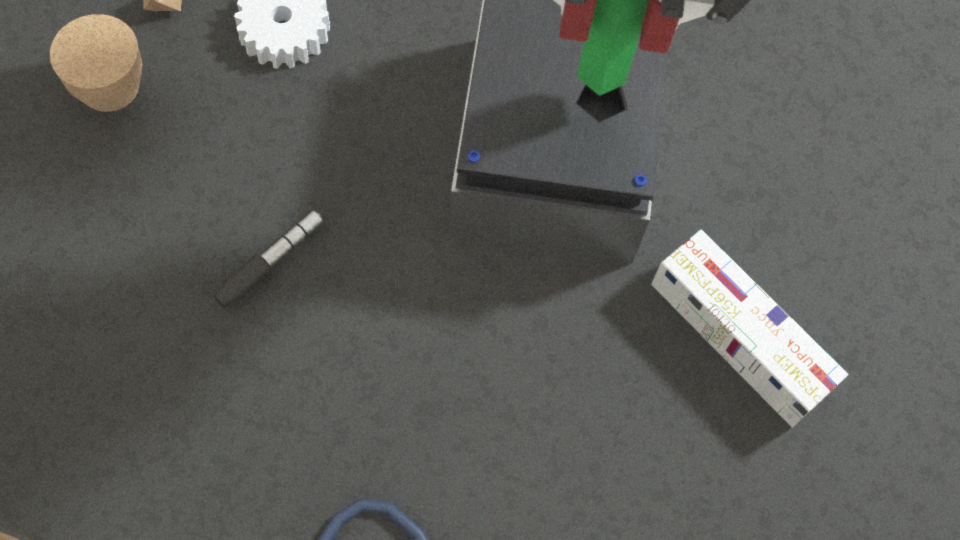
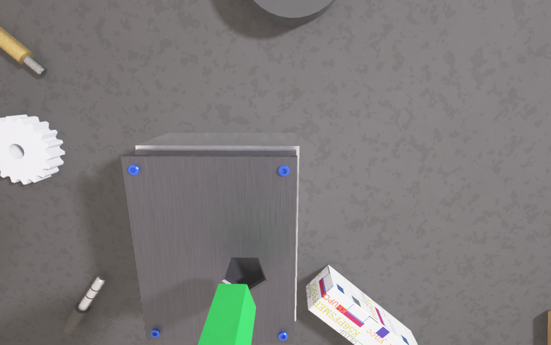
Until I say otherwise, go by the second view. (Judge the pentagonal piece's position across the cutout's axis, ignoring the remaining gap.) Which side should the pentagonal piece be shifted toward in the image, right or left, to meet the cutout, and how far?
Right, 2.0 mm

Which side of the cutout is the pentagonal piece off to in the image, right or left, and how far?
Left, 2.0 mm
